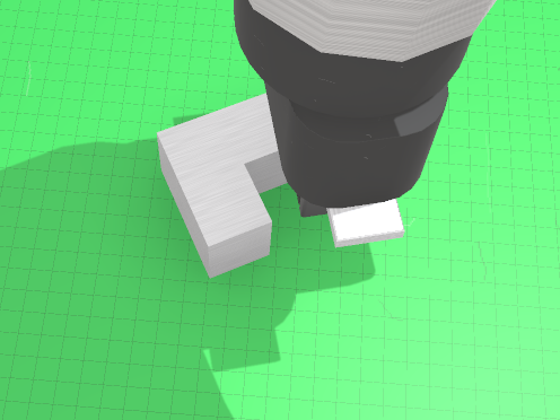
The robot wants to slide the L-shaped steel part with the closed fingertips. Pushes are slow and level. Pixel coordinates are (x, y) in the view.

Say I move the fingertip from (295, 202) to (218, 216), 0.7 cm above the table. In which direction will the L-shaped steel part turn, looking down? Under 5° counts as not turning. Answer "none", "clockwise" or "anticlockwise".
clockwise
